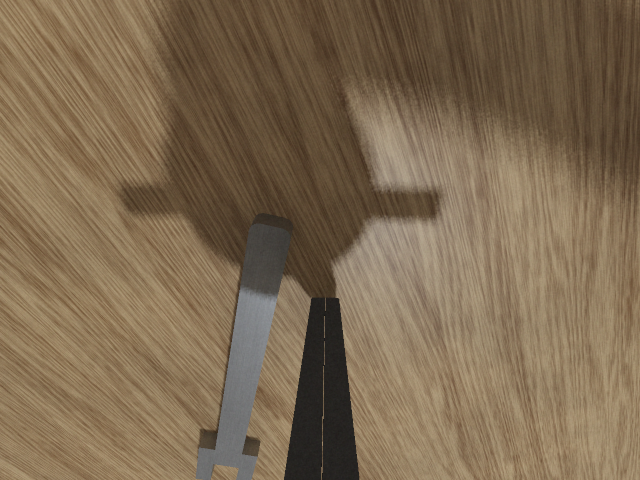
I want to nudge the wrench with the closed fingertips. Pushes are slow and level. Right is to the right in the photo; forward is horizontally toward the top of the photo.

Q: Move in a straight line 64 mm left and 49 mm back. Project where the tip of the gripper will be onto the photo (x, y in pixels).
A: [211, 369]

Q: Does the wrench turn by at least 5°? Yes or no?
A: Yes
